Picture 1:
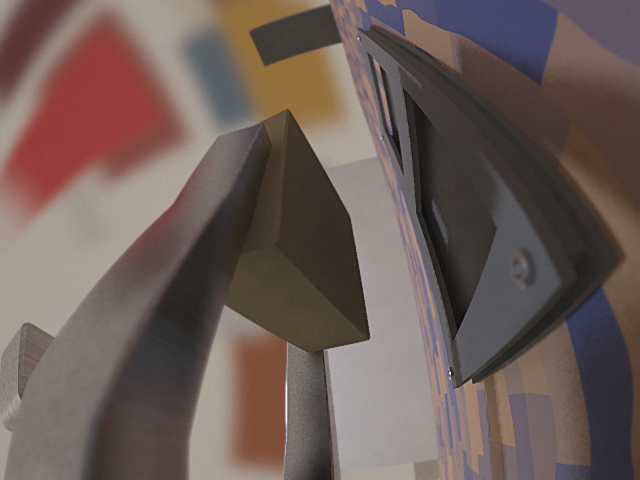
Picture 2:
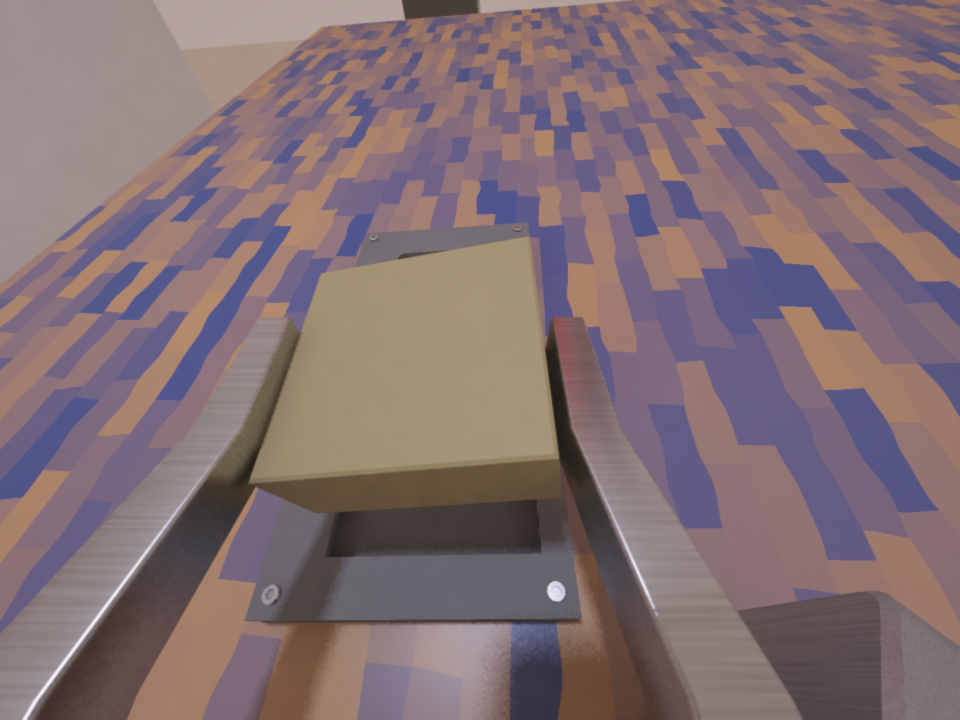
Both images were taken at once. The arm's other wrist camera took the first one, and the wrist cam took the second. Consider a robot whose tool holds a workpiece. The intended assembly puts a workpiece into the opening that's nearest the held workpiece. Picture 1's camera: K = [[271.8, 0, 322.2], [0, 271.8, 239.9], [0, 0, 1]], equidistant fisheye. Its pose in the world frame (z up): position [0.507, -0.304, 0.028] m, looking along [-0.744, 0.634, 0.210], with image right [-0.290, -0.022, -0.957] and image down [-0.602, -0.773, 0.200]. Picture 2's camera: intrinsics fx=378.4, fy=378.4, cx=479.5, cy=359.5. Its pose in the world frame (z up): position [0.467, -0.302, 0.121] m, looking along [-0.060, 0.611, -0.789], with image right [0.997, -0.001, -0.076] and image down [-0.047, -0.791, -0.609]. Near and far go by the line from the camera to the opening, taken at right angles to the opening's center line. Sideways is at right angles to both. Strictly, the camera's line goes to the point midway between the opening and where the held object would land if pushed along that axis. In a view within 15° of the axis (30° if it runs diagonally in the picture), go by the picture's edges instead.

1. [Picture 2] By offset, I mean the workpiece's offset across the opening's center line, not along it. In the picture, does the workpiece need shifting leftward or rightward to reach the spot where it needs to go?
It needs shifting leftward.
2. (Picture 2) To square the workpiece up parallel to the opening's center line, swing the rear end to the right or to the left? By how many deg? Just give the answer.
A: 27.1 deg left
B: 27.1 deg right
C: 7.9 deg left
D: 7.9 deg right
D
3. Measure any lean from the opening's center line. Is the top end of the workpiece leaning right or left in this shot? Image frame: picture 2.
Left.
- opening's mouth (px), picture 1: (437, 217)
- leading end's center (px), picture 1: (331, 223)
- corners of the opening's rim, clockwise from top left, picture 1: (402, 86), (497, 228), (452, 342), (416, 213)
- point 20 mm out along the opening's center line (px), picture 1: (371, 230)
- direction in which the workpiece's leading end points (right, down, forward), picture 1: [0.91, -0.31, -0.28]
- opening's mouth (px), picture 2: (438, 452)
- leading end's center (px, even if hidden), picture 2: (440, 395)
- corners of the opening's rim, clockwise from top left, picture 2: (365, 379), (525, 372), (542, 553), (325, 557)
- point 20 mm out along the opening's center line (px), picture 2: (427, 421)
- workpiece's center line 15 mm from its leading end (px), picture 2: (420, 362)
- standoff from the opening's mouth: 3.1 cm
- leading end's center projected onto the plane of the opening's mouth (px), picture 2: (456, 447)
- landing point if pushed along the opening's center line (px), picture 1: (436, 201)
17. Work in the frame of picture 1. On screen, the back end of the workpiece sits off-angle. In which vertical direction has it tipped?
Down
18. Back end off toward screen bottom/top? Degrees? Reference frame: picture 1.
Toward screen bottom, 6.7°
